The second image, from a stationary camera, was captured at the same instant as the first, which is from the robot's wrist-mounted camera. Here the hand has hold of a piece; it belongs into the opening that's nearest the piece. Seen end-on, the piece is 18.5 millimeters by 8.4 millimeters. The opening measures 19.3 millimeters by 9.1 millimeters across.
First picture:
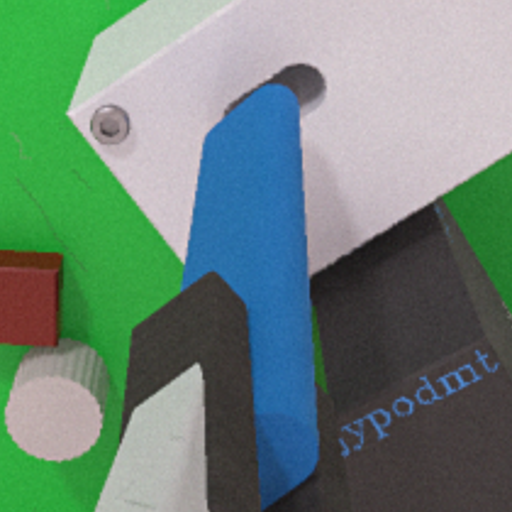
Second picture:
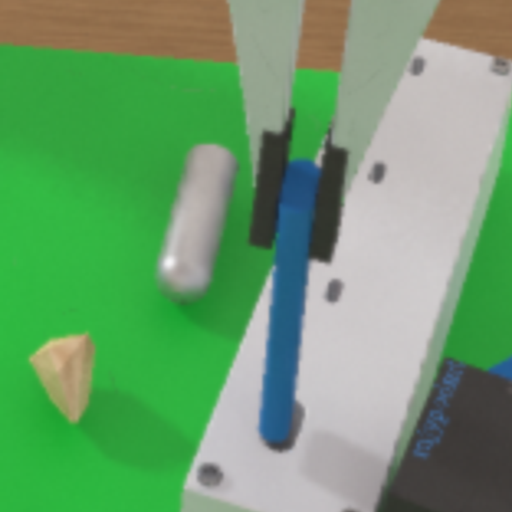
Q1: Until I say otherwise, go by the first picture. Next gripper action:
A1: Tilt the piece's rear end 2° right, pivoting on its tip. Twist it 7° clockwise, as seen from its rear end. Shift the piece 4.4 mm right and 0.5 mm to the near side. Then slide it straight in.
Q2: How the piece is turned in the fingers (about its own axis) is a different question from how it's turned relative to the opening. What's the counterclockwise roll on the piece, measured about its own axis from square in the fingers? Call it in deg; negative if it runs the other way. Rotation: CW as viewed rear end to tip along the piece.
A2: +3
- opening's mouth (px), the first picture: (275, 106)
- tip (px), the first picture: (250, 127)
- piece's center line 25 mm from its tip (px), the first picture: (247, 190)
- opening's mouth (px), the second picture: (284, 423)
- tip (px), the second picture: (276, 414)
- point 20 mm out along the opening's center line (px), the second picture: (291, 374)
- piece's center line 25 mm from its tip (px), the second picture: (282, 354)
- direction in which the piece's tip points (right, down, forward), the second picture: [0.00, 0.79, 0.61]
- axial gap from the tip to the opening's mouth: 7.6 mm
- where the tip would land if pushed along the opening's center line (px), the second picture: (274, 432)
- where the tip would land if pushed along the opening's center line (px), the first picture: (249, 111)
